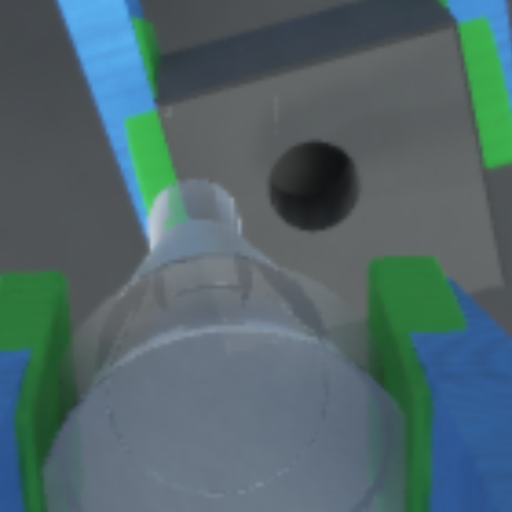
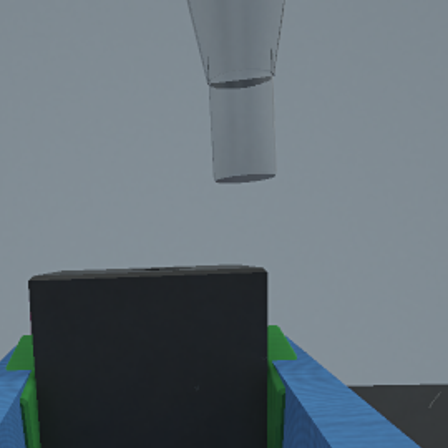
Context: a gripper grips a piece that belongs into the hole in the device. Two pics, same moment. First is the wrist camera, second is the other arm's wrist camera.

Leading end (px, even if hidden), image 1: (193, 221)
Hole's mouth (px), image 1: (314, 186)
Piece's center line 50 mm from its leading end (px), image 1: (228, 472)
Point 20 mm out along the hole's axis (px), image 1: (331, 249)
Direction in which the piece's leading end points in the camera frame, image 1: [-0.06, -0.45, 0.89]
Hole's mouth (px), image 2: (161, 269)
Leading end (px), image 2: (245, 178)
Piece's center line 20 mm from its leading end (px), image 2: (237, 19)
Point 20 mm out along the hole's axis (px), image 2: (156, 122)
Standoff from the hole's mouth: 11.7 mm
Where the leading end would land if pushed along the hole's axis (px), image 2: (245, 266)
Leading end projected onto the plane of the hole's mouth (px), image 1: (193, 187)
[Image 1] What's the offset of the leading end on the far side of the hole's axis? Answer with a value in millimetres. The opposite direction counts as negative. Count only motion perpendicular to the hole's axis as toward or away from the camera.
-1.7
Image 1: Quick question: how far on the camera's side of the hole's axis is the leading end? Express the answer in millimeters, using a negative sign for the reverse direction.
+1.7
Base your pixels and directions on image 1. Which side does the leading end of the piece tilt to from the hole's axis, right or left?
Left
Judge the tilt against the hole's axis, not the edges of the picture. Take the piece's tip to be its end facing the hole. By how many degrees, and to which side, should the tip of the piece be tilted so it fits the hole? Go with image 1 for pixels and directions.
2° to the right
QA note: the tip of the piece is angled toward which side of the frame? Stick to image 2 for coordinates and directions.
Right
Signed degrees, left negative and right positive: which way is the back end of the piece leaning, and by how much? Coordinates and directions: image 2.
-2°
